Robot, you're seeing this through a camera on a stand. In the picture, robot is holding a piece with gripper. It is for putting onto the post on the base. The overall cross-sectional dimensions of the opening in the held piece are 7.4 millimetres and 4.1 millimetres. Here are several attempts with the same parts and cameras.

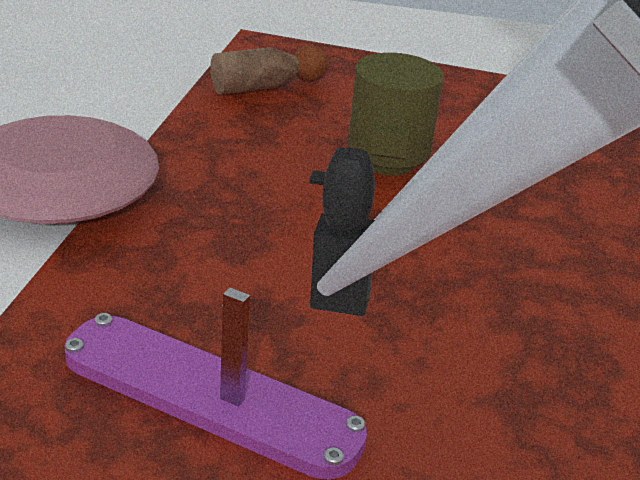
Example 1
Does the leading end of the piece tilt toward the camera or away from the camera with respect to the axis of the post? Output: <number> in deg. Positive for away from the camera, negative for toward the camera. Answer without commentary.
-3
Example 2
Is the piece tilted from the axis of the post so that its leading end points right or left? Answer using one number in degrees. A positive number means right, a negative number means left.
2
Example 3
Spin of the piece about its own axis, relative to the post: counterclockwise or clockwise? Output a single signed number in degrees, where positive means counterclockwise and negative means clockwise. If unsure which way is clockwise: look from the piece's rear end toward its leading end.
16
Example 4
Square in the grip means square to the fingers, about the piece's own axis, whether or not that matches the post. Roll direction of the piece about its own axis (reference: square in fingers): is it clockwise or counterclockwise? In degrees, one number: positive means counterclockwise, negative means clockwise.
16
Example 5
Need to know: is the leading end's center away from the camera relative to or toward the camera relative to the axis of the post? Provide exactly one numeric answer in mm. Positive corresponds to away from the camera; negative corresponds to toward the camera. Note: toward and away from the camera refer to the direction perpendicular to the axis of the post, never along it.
-13.9
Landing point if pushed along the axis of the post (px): (337, 331)
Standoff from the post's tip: 11.3 mm

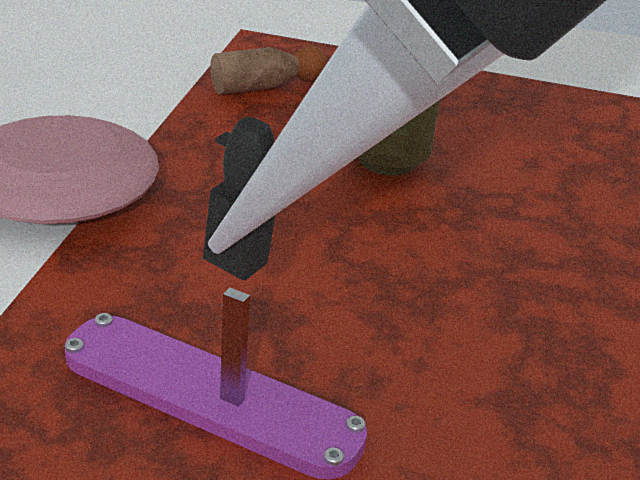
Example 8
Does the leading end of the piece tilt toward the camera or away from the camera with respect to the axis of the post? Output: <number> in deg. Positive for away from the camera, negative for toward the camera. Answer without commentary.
2
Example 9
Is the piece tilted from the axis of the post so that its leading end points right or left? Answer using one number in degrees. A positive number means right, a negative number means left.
-5
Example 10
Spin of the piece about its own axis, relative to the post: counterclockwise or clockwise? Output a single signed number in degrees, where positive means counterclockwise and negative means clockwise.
-6
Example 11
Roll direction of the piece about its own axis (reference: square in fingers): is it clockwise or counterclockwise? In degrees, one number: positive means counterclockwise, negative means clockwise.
0
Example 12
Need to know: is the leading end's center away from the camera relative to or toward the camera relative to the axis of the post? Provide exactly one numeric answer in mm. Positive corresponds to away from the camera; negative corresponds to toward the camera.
1.4
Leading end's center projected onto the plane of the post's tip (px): (234, 291)
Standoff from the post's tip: 11.5 mm

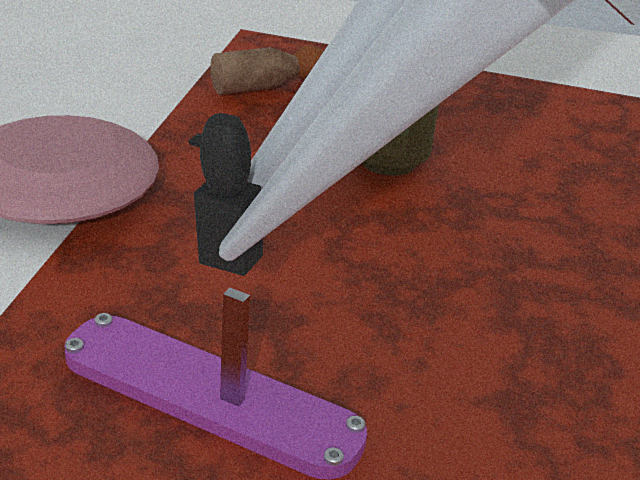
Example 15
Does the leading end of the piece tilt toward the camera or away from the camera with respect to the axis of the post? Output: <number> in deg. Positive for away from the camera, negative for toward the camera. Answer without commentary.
-1
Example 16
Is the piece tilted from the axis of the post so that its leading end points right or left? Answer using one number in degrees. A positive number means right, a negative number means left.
4
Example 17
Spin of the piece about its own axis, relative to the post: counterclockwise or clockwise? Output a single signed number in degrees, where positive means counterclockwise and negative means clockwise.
2
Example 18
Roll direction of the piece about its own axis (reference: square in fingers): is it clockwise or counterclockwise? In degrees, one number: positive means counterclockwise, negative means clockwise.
-27
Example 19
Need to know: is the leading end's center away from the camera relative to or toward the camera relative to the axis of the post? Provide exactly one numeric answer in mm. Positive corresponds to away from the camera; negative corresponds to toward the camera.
3.7
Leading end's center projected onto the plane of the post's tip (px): (230, 286)
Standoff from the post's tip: 10.4 mm

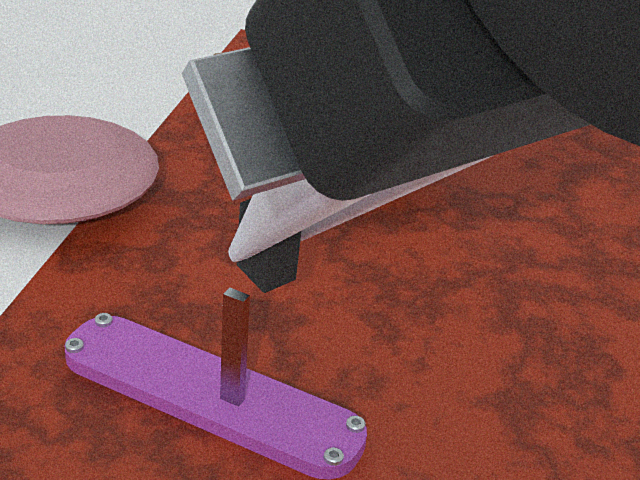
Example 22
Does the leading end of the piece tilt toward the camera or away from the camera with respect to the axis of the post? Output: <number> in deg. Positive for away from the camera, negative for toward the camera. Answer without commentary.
6
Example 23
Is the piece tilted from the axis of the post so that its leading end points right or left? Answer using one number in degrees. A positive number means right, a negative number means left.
-1
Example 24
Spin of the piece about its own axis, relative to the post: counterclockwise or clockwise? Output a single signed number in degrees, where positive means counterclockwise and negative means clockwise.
-26
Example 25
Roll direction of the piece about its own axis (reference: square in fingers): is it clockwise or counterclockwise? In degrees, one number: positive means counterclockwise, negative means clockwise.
5
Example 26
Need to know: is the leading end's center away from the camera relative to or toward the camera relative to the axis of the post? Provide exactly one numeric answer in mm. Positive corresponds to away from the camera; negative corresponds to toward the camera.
9.1
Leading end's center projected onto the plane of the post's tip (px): (265, 278)
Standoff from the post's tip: 2.3 mm

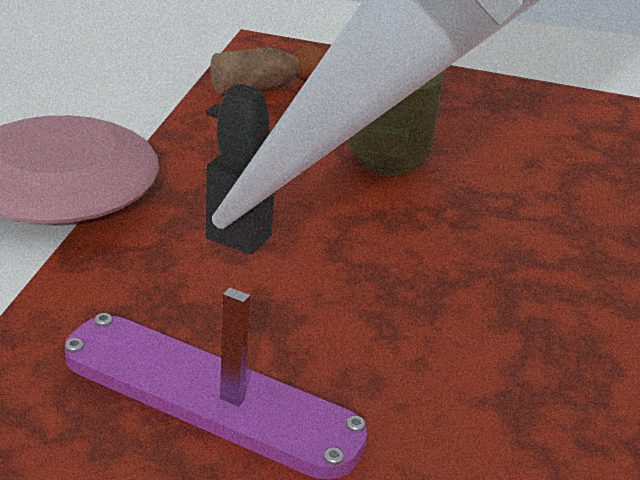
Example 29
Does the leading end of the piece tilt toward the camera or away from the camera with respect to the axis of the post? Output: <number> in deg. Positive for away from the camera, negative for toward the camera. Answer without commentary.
0
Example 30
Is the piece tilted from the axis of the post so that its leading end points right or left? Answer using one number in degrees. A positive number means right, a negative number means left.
0
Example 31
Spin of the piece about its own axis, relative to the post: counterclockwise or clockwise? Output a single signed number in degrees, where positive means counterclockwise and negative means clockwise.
0
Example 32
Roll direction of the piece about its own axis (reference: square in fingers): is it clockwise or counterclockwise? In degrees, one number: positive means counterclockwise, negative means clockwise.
0
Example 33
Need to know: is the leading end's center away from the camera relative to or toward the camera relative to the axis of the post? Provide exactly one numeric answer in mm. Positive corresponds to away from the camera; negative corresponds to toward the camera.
0.0
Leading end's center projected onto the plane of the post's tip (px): (236, 294)
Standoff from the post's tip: 21.3 mm

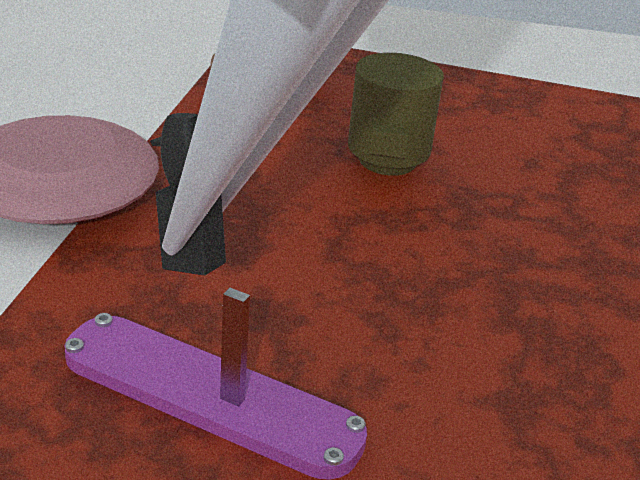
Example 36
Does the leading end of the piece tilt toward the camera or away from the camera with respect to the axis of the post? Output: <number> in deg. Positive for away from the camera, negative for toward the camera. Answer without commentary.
-16
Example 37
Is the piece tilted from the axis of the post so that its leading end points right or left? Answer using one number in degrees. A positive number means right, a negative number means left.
5
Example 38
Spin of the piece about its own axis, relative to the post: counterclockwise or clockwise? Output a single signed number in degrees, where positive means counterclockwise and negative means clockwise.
0
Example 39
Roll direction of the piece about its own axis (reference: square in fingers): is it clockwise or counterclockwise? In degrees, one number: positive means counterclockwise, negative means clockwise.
1
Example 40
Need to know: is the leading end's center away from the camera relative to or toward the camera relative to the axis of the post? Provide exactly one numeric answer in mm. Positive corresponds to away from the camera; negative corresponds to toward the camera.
7.8
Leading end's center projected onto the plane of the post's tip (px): (194, 278)
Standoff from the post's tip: 4.7 mm

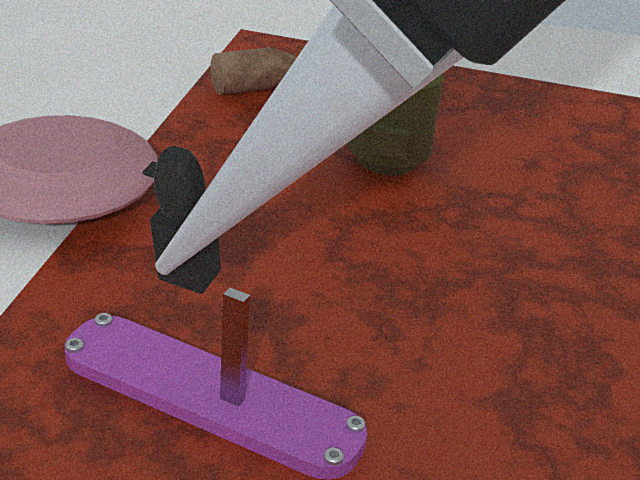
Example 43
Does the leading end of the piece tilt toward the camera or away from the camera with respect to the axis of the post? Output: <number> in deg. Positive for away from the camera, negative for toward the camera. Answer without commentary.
9
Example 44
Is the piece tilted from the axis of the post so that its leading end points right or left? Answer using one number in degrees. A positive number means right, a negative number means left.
5
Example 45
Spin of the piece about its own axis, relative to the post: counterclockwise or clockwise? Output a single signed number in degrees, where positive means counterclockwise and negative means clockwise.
2
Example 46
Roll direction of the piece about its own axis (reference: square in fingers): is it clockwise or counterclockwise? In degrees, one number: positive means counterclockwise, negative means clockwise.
0
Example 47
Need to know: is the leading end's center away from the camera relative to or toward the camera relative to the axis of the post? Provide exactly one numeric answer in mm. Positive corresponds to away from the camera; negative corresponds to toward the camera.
8.4
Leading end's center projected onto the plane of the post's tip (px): (190, 277)
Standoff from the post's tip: 1.2 mm

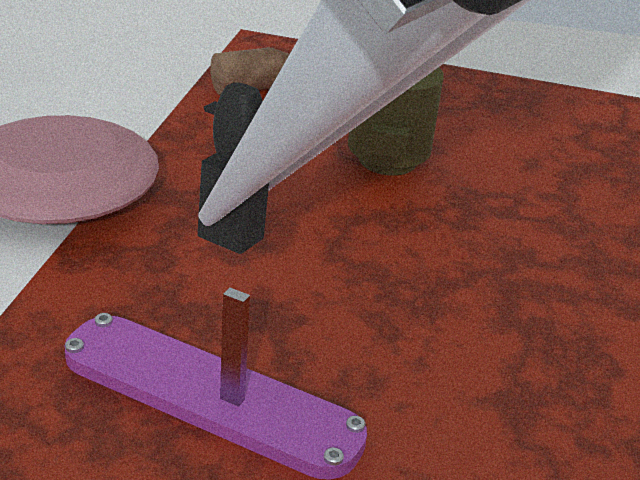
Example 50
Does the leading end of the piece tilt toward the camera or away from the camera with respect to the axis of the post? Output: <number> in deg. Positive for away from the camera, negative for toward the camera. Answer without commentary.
-4
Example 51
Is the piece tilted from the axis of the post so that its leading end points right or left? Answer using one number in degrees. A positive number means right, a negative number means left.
-2
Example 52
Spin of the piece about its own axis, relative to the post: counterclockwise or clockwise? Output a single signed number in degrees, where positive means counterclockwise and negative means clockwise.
-4
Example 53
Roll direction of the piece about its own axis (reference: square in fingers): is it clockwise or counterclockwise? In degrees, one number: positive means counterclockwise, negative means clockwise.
6
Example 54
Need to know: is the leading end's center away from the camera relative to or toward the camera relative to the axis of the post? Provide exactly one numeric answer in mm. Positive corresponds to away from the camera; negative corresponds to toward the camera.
1.3
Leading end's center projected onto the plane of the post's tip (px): (228, 291)
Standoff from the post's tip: 20.1 mm
